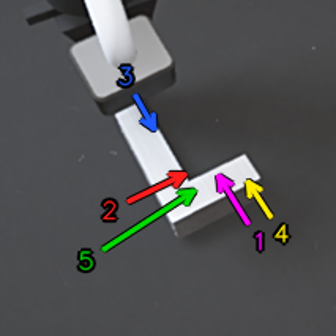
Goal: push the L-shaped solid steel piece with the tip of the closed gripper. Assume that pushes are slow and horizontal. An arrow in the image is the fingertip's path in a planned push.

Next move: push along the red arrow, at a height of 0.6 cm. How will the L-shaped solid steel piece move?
It slides along with almost no turn.
